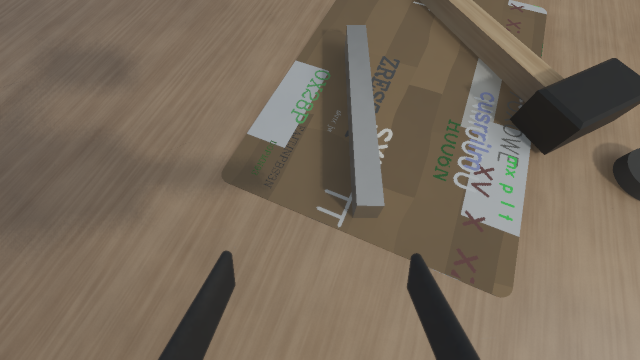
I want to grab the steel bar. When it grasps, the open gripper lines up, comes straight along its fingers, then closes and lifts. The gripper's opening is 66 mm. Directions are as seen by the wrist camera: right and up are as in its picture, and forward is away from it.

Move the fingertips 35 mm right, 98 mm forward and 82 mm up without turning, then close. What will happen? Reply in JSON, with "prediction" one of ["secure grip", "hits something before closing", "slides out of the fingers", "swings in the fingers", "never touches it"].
{"prediction": "never touches it"}

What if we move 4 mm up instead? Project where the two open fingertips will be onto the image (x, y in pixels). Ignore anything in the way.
[234, 257] and [407, 260]

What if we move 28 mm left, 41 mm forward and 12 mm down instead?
[205, 267] and [329, 268]
